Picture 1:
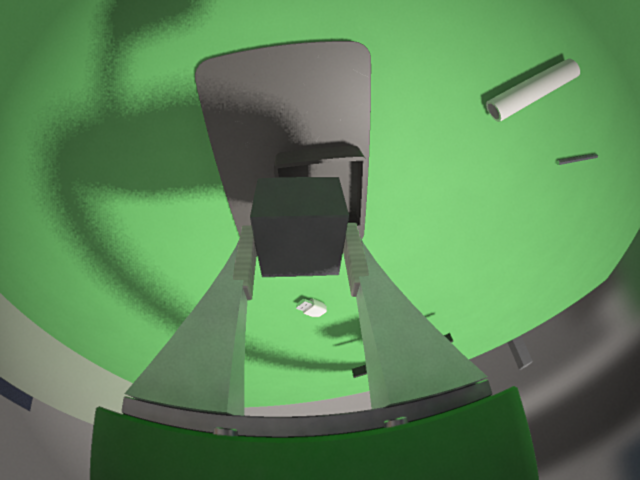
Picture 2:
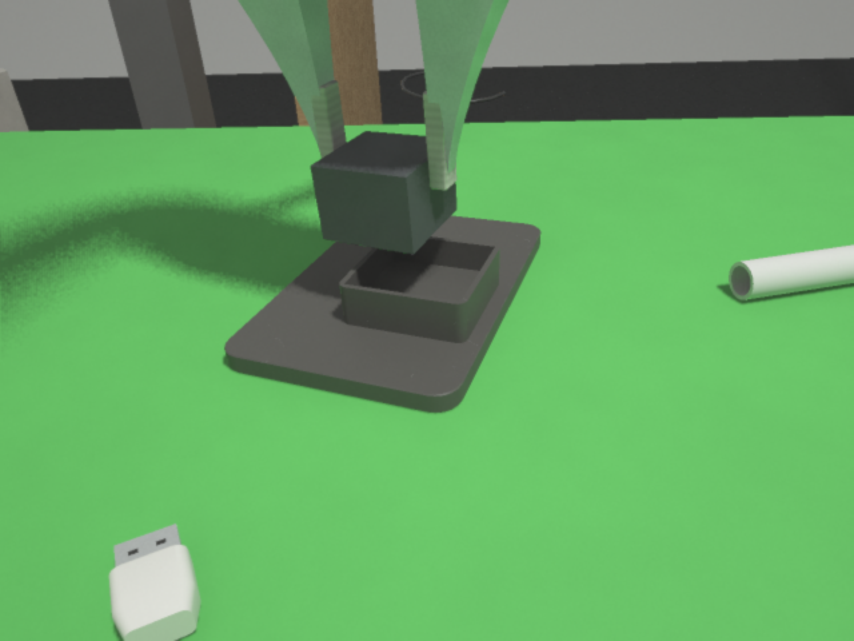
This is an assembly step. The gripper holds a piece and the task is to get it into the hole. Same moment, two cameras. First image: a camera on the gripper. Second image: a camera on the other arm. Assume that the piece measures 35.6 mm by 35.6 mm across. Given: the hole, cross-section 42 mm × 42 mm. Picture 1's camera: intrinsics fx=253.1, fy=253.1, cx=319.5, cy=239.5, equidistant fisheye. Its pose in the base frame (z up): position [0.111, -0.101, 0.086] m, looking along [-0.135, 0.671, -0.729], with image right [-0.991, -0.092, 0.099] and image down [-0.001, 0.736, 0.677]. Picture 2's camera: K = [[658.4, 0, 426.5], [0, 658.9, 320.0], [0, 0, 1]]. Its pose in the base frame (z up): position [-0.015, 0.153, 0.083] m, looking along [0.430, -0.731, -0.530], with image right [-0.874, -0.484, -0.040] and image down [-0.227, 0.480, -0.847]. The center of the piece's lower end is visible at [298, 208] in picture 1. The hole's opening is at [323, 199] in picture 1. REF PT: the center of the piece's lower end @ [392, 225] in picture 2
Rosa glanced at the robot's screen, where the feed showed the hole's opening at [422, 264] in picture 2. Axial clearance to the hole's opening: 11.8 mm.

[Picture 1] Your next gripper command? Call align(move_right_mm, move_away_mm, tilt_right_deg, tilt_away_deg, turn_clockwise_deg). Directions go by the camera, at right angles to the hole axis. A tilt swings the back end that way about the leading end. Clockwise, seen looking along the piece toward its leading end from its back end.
align(12.7, 4.5, 1, -2, -6)

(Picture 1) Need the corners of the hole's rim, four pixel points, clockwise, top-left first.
[277, 168], [363, 160], [360, 225], [288, 233]

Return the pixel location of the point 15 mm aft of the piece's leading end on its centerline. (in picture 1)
[299, 229]

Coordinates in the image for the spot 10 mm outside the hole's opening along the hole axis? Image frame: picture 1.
[325, 210]

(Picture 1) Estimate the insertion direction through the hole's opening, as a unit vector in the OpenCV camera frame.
[-0.10, -0.68, 0.73]

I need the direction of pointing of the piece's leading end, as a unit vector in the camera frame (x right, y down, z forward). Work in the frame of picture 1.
[-0.08, -0.71, 0.70]

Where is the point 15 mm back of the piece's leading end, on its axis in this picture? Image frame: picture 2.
[387, 186]

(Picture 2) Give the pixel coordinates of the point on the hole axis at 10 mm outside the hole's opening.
[421, 238]

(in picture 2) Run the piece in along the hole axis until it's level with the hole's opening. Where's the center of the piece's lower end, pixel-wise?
[394, 255]

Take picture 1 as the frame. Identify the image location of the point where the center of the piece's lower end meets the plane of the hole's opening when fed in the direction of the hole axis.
[298, 195]

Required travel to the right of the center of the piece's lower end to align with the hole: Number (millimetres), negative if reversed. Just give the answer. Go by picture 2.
+10

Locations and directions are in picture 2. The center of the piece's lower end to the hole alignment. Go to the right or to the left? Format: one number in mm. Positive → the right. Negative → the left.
+10
